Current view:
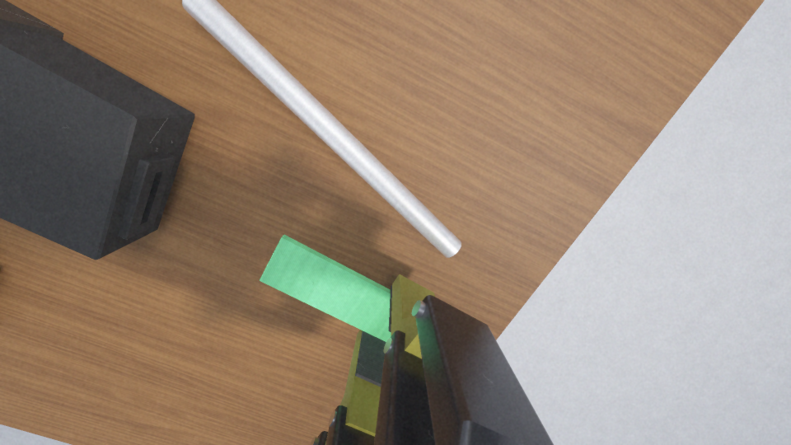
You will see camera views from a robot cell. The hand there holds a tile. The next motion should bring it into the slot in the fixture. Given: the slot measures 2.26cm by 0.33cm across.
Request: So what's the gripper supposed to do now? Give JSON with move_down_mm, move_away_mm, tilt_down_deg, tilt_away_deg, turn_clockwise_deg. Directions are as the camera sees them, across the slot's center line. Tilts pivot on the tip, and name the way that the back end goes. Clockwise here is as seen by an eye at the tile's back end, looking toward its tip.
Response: {"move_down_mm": 0.0, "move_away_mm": 0.0, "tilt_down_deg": 0, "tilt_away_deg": 0, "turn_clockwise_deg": 0}
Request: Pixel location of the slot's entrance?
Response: [151, 198]
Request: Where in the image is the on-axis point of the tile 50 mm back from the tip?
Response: [381, 313]
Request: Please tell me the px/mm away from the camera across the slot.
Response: 1.5
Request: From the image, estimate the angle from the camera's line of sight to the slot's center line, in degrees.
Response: 64°
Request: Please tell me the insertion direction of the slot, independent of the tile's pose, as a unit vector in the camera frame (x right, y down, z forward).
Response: [-0.86, -0.48, -0.18]
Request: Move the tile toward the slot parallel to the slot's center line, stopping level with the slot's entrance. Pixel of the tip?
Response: [151, 198]
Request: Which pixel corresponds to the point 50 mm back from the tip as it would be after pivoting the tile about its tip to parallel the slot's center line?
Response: [381, 312]
